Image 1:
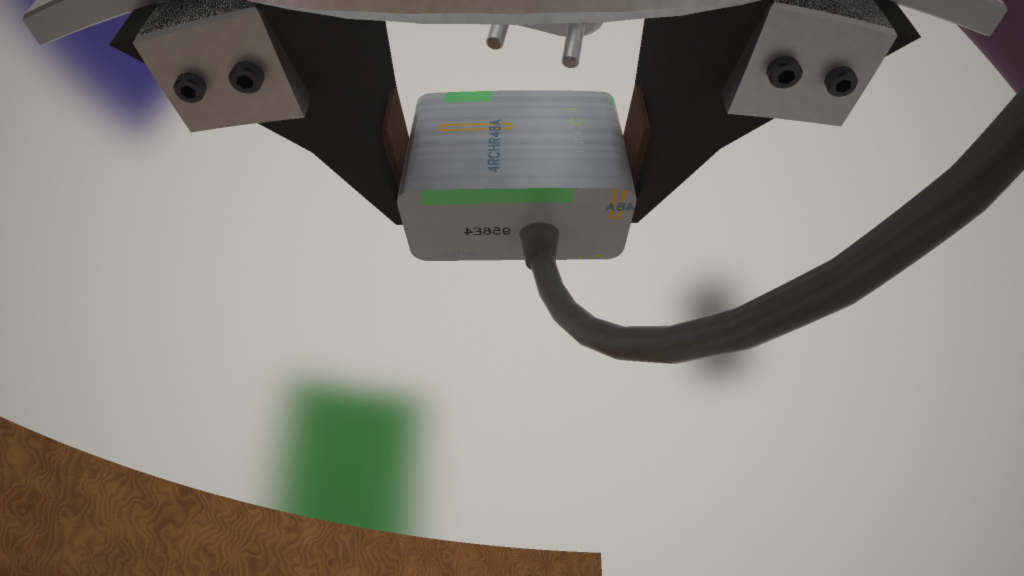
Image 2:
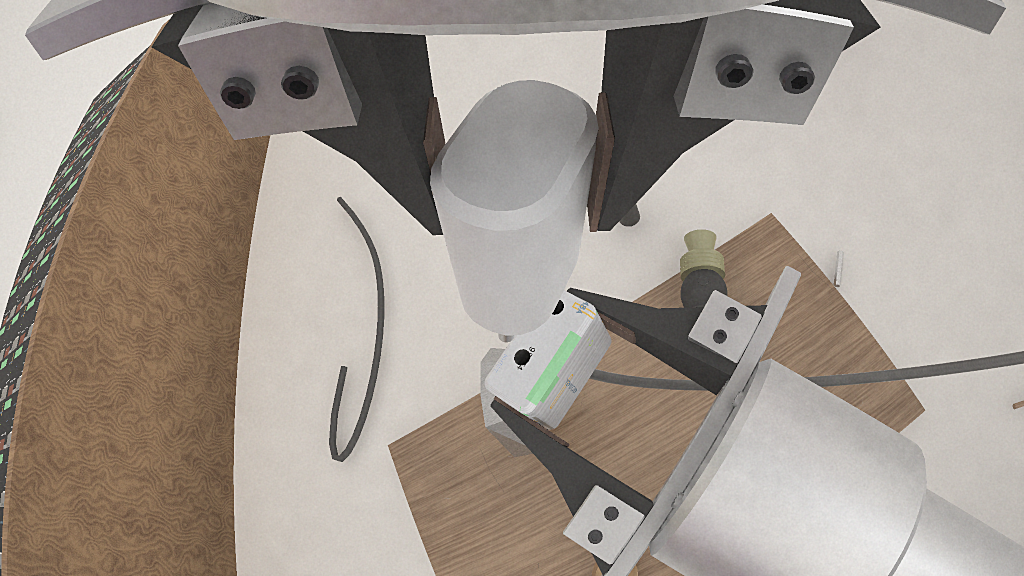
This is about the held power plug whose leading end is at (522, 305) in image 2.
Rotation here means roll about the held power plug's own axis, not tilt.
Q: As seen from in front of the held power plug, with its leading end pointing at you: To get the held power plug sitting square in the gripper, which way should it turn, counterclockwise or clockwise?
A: Clockwise
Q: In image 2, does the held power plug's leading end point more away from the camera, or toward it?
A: Away
